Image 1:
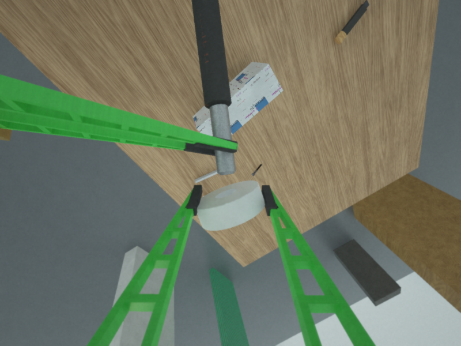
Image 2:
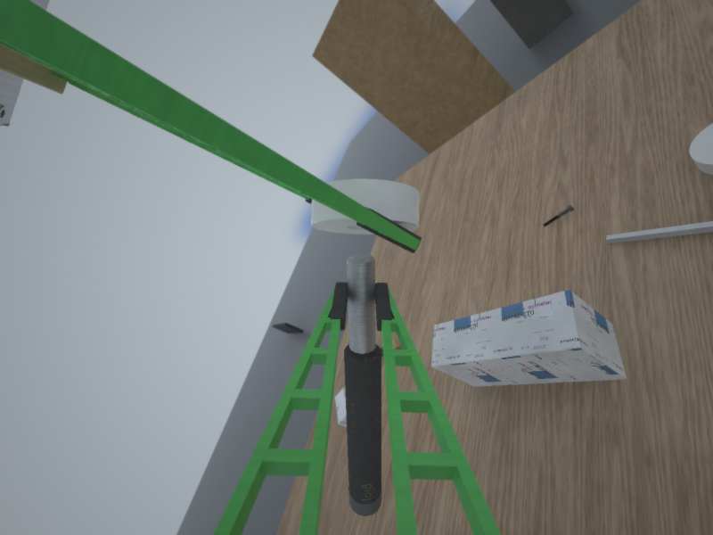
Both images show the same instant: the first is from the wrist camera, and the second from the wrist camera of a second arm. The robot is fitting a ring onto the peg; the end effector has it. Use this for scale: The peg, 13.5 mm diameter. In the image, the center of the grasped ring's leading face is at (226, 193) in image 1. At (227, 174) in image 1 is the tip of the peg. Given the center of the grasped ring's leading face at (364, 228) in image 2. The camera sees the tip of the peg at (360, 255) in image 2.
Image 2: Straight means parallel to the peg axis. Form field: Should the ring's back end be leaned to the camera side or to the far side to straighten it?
The back end should be leaned 16° to the camera side.

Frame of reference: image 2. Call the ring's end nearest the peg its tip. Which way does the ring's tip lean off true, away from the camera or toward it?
Toward

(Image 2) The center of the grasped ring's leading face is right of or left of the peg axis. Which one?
Right

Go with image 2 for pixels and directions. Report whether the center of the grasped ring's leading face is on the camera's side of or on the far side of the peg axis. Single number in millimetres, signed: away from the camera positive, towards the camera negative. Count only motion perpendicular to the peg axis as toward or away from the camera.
-1.7

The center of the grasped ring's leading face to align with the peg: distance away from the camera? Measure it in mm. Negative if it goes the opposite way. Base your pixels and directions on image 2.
1.7

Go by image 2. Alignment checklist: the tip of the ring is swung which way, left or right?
left
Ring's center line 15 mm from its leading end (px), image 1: (233, 212)
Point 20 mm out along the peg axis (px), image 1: (230, 202)
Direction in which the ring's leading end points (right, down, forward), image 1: [-0.34, -0.93, -0.15]
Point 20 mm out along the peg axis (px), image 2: (360, 212)
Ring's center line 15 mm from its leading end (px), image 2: (365, 195)
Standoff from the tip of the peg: 13.1 mm
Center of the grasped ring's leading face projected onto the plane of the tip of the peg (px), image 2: (364, 256)
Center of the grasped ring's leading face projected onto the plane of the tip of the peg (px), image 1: (223, 175)

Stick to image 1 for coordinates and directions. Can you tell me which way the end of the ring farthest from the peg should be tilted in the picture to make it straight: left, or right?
Left

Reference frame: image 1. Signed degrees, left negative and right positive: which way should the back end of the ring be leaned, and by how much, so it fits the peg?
-13°

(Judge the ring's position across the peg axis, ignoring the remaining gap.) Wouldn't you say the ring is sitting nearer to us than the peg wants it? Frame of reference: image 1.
No

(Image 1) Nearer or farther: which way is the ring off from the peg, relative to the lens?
Farther
